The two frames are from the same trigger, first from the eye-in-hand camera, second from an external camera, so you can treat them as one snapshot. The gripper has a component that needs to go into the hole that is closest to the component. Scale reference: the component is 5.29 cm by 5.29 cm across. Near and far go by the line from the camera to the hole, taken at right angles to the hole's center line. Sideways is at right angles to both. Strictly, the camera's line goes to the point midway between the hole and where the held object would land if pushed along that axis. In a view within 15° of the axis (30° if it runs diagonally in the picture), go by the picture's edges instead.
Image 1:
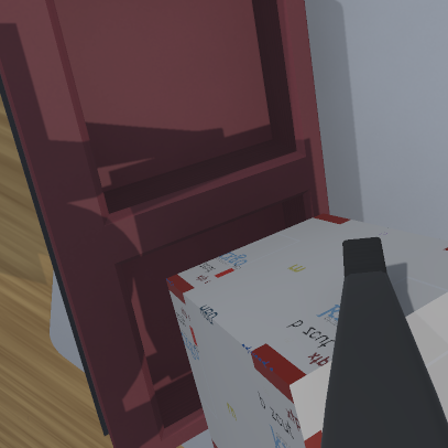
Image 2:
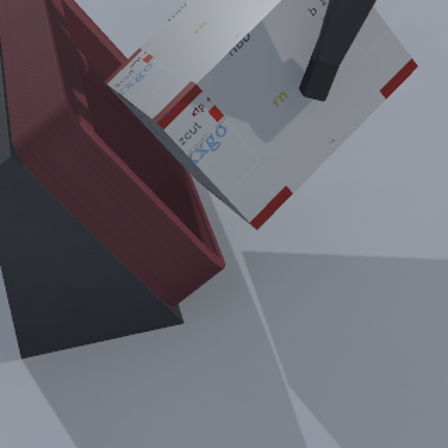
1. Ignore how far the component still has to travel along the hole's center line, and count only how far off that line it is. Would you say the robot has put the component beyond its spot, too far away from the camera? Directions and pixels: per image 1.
Yes
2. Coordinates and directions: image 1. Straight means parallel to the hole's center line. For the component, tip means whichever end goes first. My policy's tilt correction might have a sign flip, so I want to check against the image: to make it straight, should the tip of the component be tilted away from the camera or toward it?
The tip should be tilted toward the camera.
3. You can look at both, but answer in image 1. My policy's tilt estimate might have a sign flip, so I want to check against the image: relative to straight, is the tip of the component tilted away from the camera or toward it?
The tip is tilted away from the camera.
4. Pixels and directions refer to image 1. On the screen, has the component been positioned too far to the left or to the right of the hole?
It has been positioned too far to the right.
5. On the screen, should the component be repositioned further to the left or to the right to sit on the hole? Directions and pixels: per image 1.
It should be repositioned further to the left.
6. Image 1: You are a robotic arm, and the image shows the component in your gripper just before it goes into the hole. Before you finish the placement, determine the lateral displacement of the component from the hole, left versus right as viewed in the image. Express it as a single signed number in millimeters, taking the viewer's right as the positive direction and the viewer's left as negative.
+5 mm
